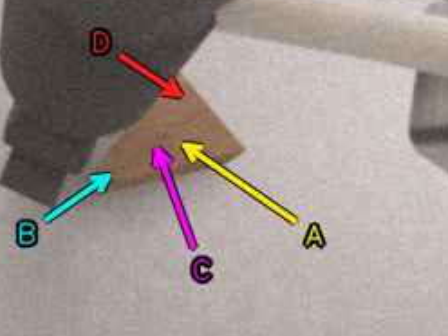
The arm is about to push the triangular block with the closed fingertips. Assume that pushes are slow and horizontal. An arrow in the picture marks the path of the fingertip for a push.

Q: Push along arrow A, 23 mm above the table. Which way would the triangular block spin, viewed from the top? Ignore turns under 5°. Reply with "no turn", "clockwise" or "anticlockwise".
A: anticlockwise
